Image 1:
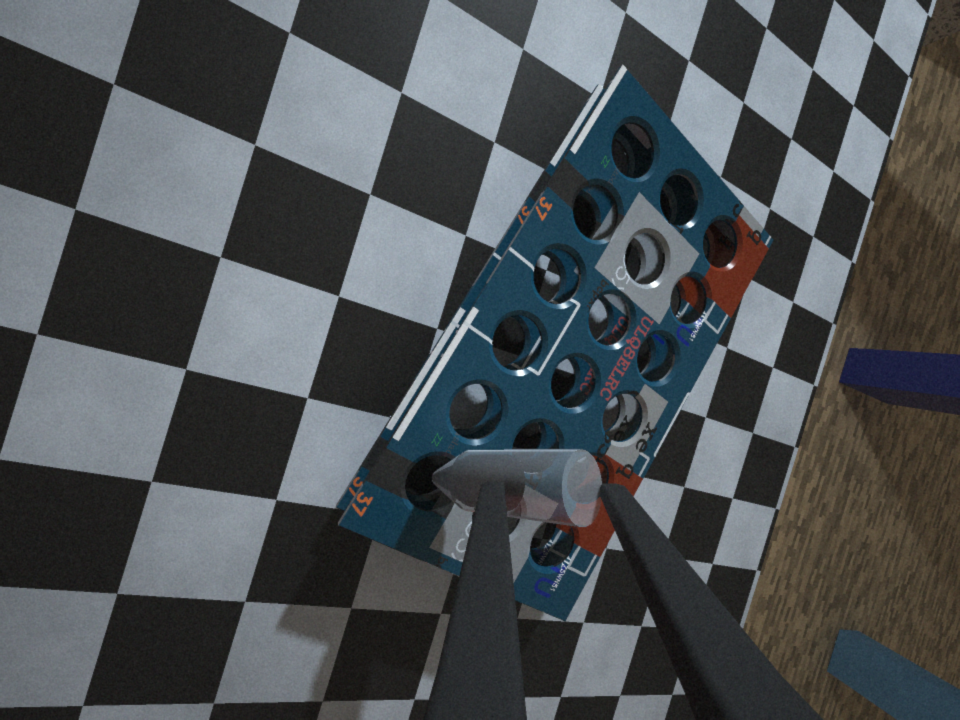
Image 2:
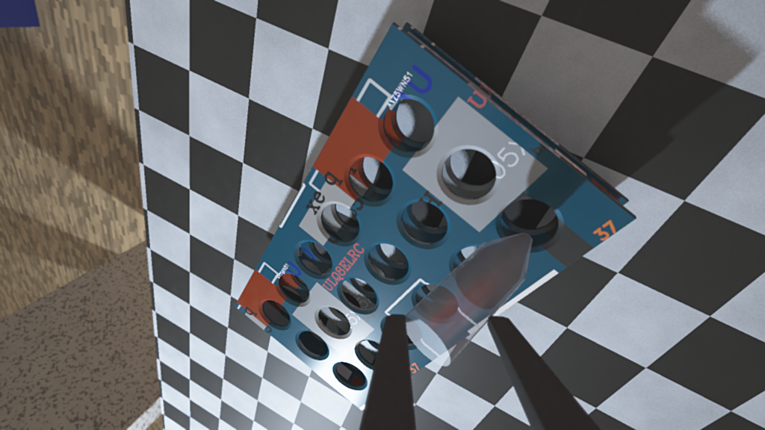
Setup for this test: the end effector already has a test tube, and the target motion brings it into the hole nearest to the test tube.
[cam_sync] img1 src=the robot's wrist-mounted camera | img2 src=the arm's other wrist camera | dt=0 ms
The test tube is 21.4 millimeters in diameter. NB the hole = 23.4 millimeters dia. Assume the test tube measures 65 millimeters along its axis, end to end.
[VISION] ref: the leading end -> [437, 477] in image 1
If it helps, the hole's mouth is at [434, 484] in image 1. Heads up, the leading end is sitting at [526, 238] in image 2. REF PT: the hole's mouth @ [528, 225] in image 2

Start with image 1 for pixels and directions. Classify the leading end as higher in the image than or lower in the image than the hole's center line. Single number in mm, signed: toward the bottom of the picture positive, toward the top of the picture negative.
-4.2
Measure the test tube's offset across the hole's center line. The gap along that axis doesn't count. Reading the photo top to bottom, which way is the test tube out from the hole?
Toward the top
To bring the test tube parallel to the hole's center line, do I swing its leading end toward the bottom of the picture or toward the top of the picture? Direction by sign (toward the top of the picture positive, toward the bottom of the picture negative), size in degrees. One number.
12.7
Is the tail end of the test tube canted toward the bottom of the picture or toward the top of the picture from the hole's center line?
up
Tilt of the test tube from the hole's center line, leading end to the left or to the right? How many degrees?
left, 25.0 degrees
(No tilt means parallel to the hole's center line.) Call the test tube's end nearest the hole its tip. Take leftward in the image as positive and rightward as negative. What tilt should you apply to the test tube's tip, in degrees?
-25.0°
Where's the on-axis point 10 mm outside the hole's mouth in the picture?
[441, 494]
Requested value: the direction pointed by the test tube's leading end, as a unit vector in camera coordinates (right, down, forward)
[-0.71, 0.14, 0.69]
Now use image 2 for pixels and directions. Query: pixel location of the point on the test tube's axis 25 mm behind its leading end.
[492, 272]
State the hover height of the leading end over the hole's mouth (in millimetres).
3.8 mm
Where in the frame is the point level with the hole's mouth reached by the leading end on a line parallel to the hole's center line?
[526, 233]
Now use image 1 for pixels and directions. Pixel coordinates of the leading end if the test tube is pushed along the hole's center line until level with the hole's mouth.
[434, 474]
